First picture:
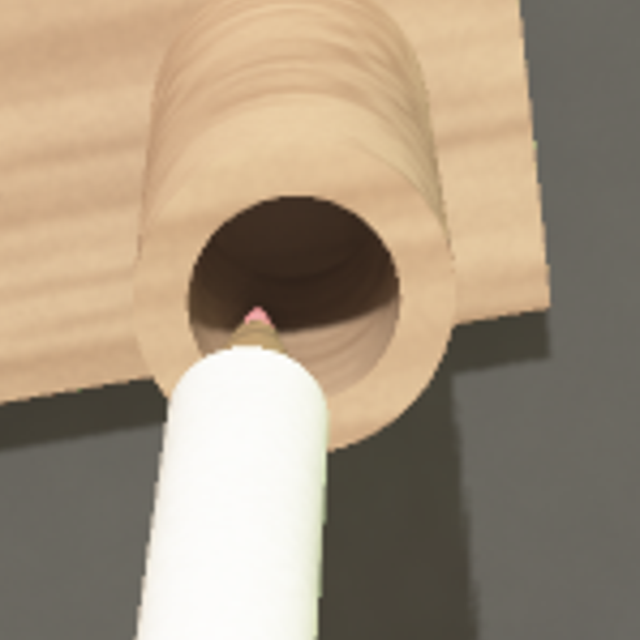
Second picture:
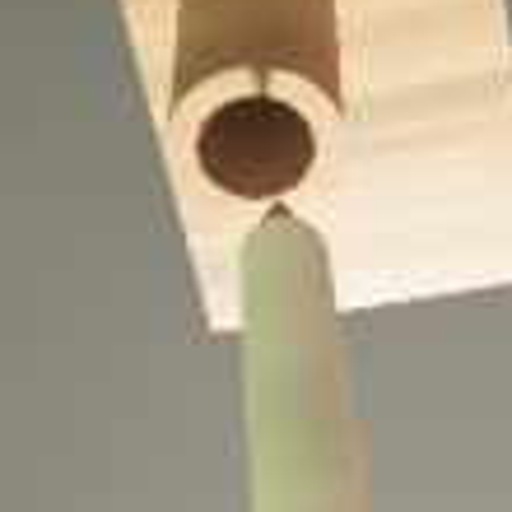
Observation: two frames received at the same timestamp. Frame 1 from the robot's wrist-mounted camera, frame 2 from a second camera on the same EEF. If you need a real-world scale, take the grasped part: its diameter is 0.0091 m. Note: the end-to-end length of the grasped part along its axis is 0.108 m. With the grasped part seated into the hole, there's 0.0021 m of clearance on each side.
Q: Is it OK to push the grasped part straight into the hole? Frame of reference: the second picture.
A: No. Swing the grasped part's tail end 2° left and 6° away from the camera, pivoting on its leading end. Move the grasped part 2 mm left and 2 mm toward the camera. Then slide it straight in.
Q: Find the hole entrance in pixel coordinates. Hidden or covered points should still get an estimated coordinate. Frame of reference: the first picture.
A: [293, 302]
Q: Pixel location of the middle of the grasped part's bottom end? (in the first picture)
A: [258, 316]
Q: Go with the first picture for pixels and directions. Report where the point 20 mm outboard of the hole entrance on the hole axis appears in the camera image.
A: [297, 428]
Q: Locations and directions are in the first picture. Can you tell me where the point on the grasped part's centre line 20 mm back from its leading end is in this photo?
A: [241, 486]
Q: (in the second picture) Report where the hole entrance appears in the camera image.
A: [255, 148]
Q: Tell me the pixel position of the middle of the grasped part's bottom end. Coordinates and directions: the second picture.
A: [277, 201]
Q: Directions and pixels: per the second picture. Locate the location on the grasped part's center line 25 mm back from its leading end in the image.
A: [289, 315]
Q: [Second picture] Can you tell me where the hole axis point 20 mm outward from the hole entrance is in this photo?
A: [255, 247]
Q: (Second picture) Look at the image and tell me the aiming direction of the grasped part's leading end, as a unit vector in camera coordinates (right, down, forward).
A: [0.00, -0.44, 0.90]
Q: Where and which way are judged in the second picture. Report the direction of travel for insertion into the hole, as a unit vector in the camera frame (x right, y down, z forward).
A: [0.04, -0.54, 0.84]
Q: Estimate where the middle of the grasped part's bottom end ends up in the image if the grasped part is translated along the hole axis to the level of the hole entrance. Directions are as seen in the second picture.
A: [276, 163]
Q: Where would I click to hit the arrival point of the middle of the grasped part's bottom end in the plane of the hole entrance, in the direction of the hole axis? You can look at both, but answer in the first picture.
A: [258, 269]
